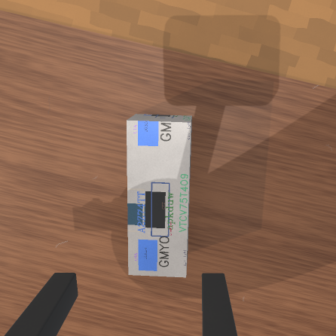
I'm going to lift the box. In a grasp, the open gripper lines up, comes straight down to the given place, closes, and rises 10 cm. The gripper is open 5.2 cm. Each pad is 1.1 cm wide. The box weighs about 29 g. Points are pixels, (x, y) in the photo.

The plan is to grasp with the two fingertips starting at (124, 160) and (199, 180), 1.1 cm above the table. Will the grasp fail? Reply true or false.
false
